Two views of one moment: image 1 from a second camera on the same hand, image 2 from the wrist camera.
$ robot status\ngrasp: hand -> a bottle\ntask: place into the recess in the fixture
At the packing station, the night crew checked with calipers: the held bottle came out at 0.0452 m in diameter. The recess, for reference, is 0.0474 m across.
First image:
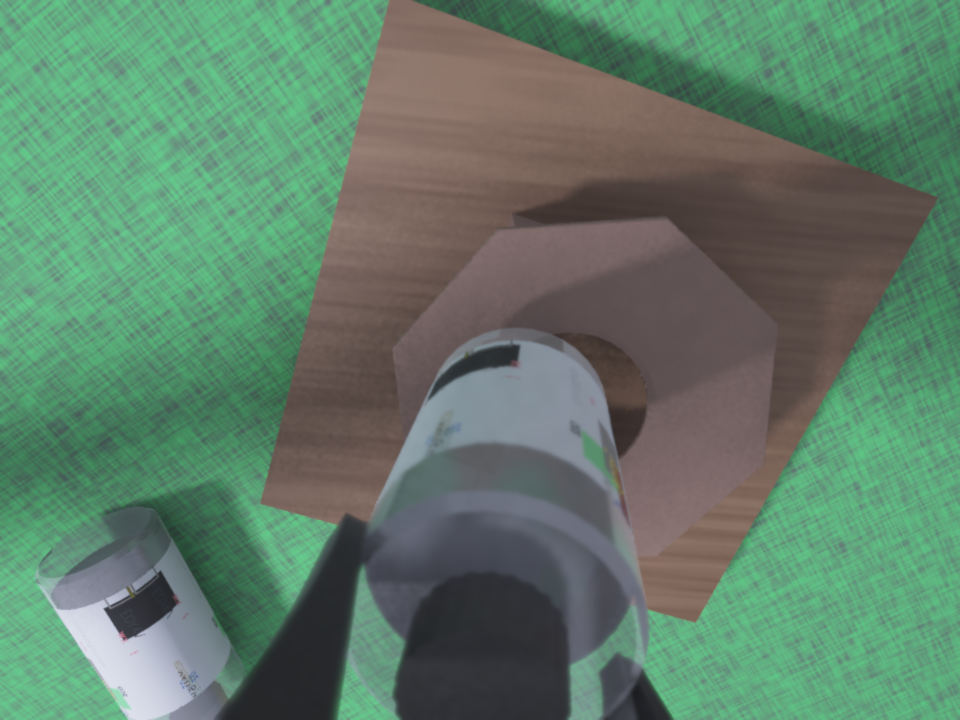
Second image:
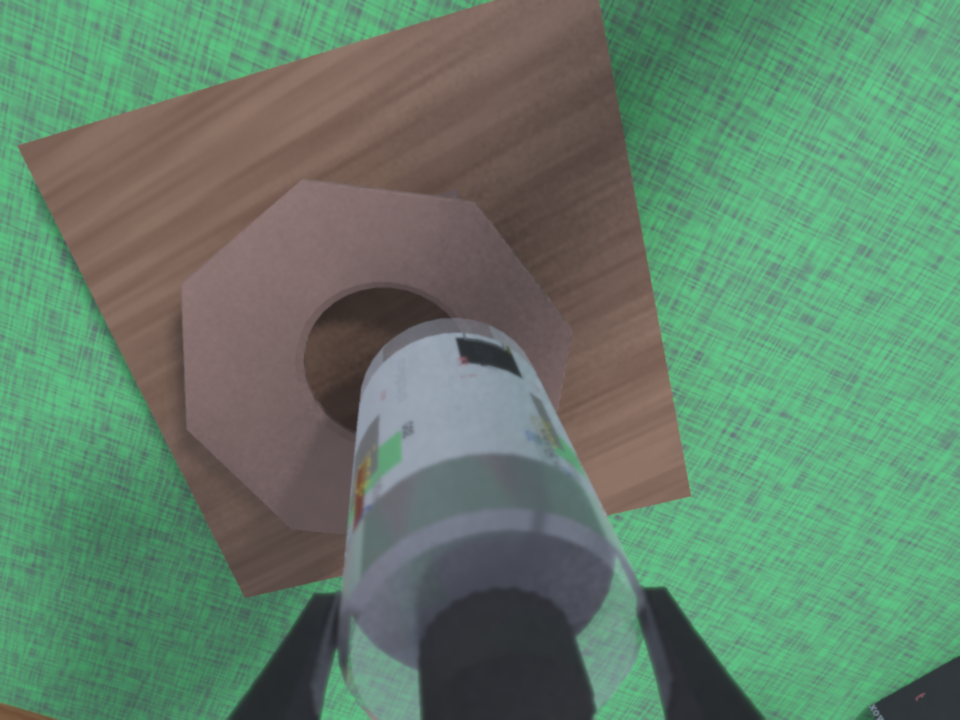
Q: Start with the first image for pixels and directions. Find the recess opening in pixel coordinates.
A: (567, 411)
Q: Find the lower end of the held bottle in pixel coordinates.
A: (517, 410)
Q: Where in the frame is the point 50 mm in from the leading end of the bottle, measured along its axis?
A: (505, 510)
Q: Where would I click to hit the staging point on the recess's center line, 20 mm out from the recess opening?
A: (576, 445)
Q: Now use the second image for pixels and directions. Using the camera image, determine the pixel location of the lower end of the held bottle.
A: (450, 400)
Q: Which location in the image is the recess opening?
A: (386, 370)
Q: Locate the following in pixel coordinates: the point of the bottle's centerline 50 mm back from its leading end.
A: (470, 510)
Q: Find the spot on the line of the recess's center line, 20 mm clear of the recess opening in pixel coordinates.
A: (377, 400)
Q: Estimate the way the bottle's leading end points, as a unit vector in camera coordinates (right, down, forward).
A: [-0.12, -0.38, 0.92]
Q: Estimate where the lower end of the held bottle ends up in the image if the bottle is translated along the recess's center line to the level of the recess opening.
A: (452, 369)
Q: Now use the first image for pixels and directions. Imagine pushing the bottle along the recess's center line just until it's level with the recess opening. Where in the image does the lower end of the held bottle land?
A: (513, 379)
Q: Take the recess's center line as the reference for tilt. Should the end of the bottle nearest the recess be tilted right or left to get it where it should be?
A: left
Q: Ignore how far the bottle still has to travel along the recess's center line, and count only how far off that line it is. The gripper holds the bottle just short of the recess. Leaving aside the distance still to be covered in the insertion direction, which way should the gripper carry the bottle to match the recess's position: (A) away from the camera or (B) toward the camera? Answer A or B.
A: A
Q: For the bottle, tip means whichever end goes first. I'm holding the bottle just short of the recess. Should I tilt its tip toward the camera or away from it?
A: Toward the camera.
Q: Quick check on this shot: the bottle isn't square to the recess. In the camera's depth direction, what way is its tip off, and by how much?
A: Away from the camera, 5°
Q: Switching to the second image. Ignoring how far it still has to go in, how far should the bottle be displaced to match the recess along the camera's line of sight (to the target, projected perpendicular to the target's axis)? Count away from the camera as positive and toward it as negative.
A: +4 mm
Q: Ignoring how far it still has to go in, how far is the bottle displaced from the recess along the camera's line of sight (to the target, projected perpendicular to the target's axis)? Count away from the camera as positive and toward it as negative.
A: -4 mm
